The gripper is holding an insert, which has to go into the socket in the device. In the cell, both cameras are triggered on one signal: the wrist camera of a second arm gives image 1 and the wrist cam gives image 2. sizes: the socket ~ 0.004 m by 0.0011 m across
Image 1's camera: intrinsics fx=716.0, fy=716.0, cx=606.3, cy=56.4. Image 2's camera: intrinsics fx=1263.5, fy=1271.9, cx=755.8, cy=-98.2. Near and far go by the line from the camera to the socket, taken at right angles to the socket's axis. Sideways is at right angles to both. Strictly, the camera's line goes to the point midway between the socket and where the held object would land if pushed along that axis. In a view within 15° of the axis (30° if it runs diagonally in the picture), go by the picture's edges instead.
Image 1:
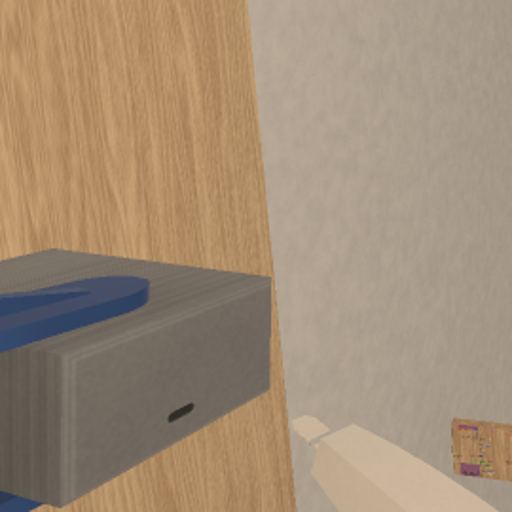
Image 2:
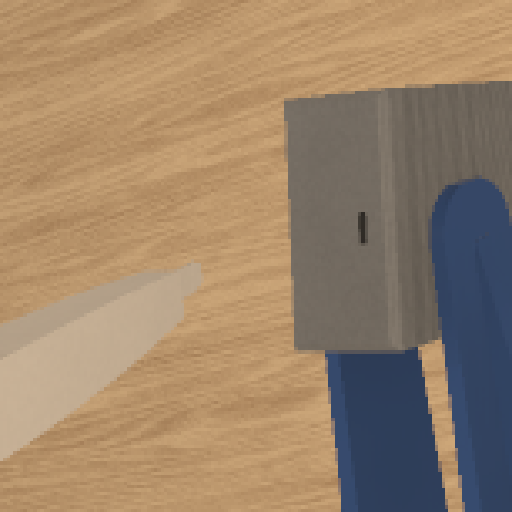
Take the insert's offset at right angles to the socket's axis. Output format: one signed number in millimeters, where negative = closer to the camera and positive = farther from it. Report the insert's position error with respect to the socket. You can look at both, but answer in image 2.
3.9
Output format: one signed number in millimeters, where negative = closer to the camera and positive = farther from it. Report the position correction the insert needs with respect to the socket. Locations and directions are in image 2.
-3.9
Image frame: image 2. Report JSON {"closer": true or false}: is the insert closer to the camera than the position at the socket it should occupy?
{"closer": false}
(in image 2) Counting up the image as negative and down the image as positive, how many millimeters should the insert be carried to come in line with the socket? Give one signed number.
-1.4 mm
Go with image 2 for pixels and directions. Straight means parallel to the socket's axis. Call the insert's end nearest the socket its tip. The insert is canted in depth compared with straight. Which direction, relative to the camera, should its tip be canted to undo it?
Toward the camera
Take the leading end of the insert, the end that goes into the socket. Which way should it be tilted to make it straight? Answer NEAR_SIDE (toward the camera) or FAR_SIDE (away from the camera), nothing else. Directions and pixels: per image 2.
NEAR_SIDE
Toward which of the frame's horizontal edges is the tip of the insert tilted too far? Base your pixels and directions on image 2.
Toward the top edge
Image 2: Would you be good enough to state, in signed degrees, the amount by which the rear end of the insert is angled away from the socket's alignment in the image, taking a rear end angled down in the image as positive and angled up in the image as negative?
+12°
